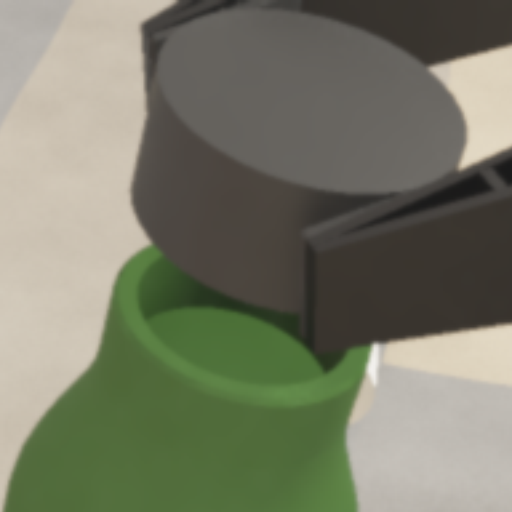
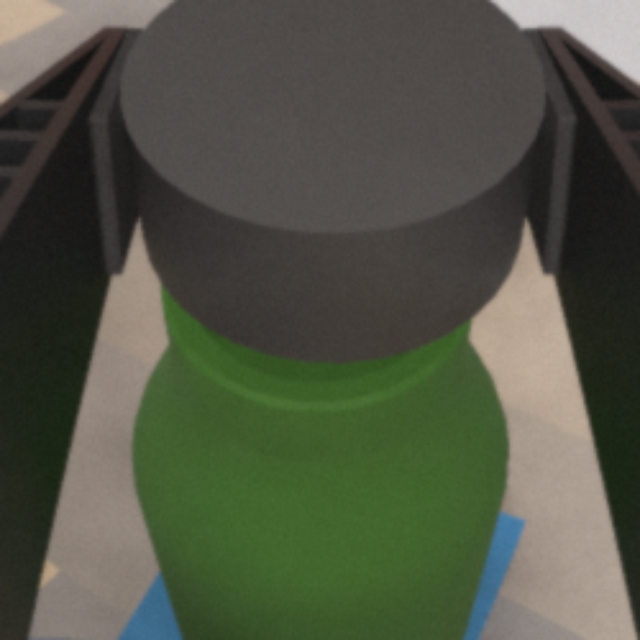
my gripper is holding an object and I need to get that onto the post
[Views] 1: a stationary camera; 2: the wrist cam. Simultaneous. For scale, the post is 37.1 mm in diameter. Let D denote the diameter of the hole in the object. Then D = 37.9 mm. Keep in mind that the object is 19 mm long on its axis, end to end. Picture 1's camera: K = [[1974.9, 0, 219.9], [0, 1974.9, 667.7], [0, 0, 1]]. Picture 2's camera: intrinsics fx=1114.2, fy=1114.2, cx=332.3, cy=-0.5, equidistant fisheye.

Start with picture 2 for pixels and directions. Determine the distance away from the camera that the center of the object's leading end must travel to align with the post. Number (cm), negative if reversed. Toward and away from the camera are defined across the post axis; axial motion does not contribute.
0.2
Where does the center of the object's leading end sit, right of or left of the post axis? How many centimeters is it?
0.2 cm right
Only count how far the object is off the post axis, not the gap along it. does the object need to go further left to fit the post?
yes
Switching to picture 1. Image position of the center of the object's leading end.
[279, 219]
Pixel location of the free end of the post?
[245, 312]
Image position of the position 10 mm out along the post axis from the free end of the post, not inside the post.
[262, 253]
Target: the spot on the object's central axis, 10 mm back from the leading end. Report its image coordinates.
[297, 156]
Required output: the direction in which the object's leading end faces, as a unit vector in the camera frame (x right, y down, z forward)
[-0.22, 0.66, 0.72]
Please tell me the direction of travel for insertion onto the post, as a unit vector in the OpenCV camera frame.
[-0.22, 0.66, 0.72]
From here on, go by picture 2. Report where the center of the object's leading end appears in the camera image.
[332, 208]
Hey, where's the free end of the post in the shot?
[318, 275]
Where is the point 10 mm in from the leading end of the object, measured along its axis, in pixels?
[332, 141]
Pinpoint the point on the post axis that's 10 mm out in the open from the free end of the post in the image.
[317, 218]
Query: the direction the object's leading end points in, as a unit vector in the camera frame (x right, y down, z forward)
[0.00, 0.81, 0.59]
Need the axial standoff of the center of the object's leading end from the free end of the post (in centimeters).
1.4
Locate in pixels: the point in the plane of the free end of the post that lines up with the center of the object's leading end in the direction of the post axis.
[332, 290]
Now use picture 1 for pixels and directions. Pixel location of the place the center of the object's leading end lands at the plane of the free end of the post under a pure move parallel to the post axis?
[254, 302]
